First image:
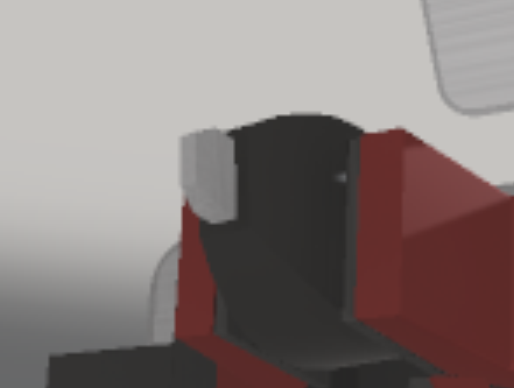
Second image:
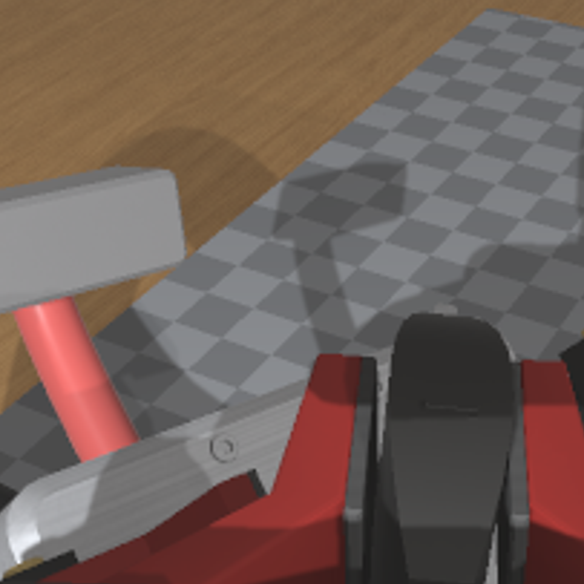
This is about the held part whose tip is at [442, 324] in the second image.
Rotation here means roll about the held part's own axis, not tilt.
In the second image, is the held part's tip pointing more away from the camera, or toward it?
Away
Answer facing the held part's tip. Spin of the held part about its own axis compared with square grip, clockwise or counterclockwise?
Counterclockwise
